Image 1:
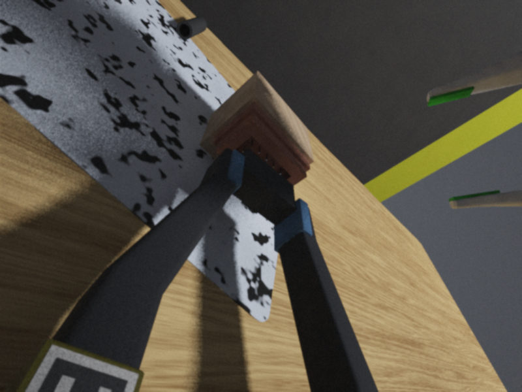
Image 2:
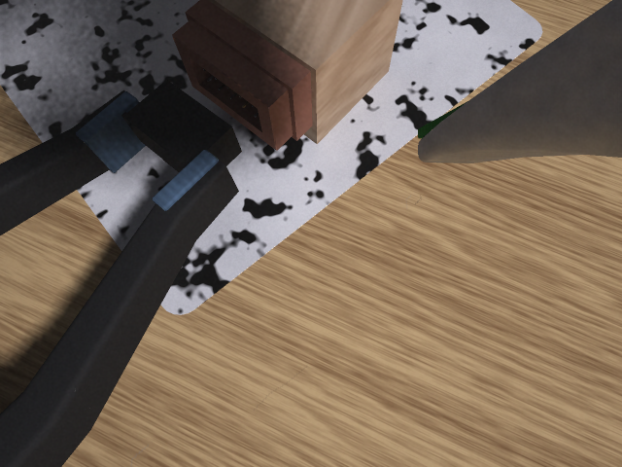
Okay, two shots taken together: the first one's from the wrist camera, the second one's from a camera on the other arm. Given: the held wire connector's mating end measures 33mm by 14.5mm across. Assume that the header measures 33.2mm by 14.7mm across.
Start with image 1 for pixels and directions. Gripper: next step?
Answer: Turn the held wire connector 5° clockwise, as seen from its tail end. Then guide it straight in.
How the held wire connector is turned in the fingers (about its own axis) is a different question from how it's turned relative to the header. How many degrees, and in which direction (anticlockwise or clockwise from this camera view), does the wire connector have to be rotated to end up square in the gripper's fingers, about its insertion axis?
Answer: 3°, anticlockwise
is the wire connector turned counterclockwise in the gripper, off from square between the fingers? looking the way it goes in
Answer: no
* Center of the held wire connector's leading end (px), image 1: [262, 175]
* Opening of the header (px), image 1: [262, 164]
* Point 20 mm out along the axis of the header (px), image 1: [261, 185]
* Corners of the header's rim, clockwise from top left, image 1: [231, 152], [251, 135], [291, 176], [271, 190]
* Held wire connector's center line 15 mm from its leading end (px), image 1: [261, 192]
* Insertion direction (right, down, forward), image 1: [0.02, -0.61, 0.79]
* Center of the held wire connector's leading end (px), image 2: [204, 115]
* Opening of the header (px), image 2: [226, 95]
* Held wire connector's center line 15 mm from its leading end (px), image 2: [174, 143]
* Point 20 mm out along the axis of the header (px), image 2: [186, 132]
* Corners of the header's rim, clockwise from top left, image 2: [188, 57], [257, 108], [262, 132], [199, 84]
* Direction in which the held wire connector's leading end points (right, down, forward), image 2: [0.65, -0.71, 0.26]
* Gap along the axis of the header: 10.9 mm
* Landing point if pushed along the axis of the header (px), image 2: [226, 95]
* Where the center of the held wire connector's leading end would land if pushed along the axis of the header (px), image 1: [262, 164]
